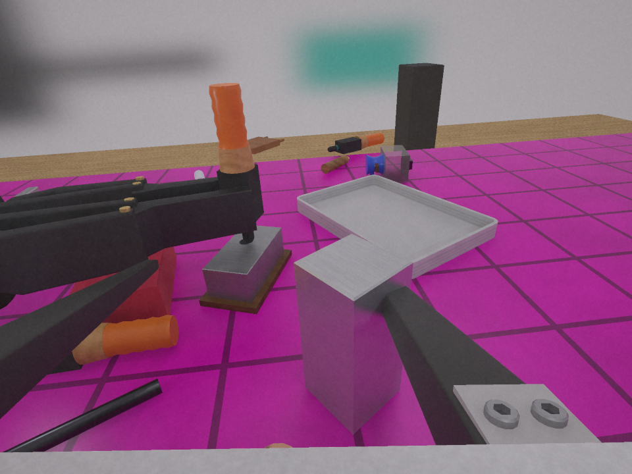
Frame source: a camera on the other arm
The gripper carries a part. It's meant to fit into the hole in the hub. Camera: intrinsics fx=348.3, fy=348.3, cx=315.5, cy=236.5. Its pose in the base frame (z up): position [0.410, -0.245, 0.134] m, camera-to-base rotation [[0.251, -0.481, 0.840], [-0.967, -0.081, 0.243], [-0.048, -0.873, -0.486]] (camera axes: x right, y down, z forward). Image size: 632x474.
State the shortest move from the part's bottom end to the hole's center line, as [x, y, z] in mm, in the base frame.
[1.8, 3.8, 0.0]
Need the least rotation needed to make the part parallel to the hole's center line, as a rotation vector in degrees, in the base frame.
[0, 1, 0]
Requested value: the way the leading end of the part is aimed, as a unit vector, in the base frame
[0.01, 0.01, -1.00]
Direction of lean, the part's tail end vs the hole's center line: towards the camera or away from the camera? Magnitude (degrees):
Towards, 1°
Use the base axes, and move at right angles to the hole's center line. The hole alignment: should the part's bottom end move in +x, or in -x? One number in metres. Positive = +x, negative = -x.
0.0018
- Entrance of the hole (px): [245, 241]
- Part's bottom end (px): [249, 241]
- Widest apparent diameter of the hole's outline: 12 px
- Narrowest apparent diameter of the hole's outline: 6 px
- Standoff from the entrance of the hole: 0.0017 m
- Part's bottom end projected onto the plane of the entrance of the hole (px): [249, 243]
